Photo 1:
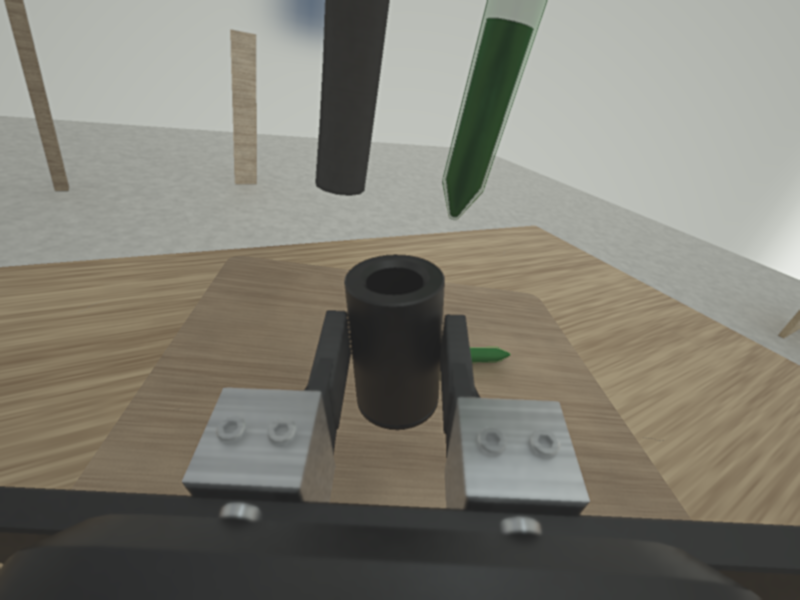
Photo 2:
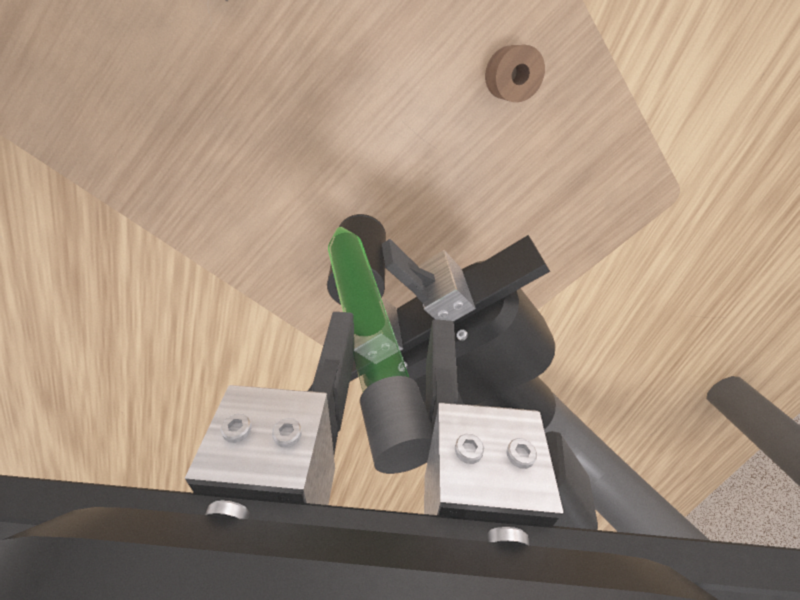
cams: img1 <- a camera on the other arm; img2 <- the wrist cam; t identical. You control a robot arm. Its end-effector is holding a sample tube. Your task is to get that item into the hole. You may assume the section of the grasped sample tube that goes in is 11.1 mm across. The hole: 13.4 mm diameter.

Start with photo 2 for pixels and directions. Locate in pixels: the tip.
(340, 230)

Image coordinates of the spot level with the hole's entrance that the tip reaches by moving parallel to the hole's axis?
(341, 224)

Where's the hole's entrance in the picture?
(355, 288)

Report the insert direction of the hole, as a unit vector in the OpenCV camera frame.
[-0.01, -0.64, 0.77]

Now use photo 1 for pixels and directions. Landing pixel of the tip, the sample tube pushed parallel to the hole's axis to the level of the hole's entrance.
(452, 231)

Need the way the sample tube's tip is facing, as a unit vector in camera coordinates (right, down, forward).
[-0.15, 0.71, 0.69]

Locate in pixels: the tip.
(453, 217)

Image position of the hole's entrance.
(394, 276)

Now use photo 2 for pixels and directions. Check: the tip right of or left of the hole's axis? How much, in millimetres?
left, 9 mm

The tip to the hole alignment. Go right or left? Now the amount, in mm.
right, 9 mm

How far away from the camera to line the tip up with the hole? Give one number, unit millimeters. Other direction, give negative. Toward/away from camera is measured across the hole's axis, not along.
28

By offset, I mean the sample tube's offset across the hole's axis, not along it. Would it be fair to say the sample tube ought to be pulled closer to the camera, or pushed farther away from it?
pushed

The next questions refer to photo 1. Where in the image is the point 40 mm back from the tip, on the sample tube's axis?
(501, 53)

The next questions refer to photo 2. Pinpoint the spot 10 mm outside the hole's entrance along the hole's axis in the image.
(353, 304)

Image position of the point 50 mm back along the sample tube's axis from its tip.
(372, 337)

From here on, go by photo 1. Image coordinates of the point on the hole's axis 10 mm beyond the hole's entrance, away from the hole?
(393, 236)

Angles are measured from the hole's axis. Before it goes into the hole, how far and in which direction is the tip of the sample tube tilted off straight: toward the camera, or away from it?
11° away from the camera

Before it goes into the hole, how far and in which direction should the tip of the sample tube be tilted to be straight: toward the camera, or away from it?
11° toward the camera

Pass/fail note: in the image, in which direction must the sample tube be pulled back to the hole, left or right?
Left
